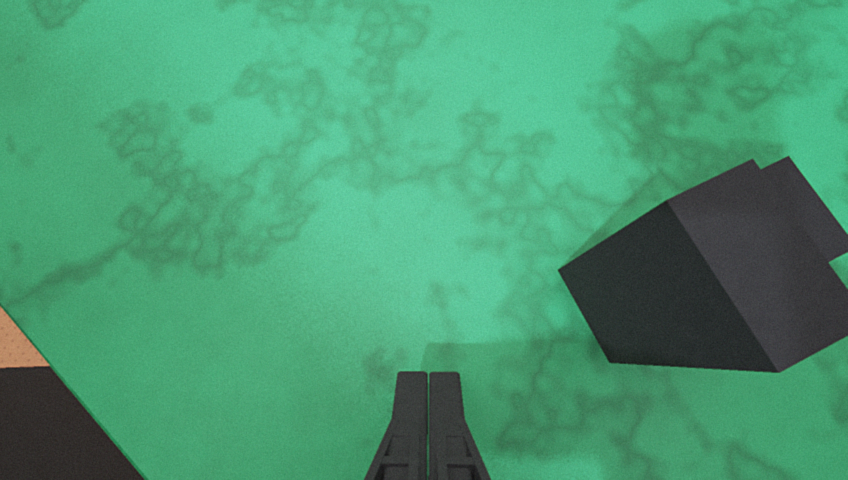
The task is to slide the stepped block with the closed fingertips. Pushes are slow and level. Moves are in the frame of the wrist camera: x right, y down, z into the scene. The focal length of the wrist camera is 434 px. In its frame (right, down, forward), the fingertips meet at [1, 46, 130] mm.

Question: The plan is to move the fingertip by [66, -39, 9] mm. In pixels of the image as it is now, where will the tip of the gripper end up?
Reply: [632, 262]

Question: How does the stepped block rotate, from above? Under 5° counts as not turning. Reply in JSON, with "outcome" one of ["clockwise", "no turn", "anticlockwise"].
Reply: {"outcome": "clockwise"}

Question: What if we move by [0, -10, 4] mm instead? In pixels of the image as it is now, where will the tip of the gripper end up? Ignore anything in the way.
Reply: [428, 355]
